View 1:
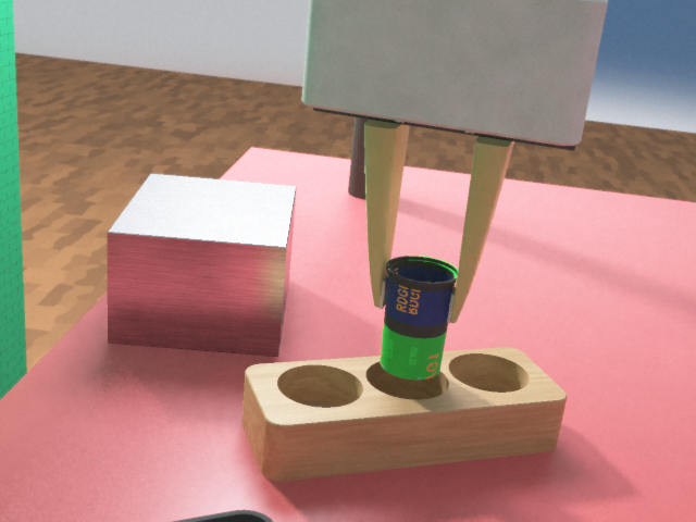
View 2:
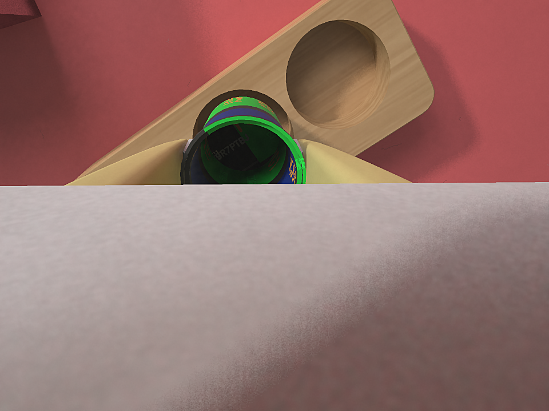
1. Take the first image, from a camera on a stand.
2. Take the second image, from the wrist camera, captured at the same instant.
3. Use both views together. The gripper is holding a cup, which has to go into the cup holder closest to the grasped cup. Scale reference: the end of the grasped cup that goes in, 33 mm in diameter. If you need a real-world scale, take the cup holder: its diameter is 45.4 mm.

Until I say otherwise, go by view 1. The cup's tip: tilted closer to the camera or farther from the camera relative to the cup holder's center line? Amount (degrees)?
0°
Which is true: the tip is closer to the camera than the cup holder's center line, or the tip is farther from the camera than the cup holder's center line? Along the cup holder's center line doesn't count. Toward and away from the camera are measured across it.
farther
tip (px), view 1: [410, 365]
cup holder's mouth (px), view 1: [407, 378]
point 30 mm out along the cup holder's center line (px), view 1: [414, 328]
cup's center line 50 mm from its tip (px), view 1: [421, 280]
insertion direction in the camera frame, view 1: [-0.09, 0.93, 0.36]
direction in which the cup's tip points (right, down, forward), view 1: [-0.09, 0.93, 0.36]
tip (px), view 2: [243, 135]
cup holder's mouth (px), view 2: [243, 141]
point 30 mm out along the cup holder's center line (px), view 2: [244, 160]
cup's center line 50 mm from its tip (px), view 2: [243, 172]
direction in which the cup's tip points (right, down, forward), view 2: [-0.07, -0.39, 0.92]
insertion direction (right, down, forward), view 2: [-0.07, -0.39, 0.92]
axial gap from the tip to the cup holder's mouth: 6 mm
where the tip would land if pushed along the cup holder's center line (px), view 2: [243, 132]
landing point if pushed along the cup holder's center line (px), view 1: [408, 375]
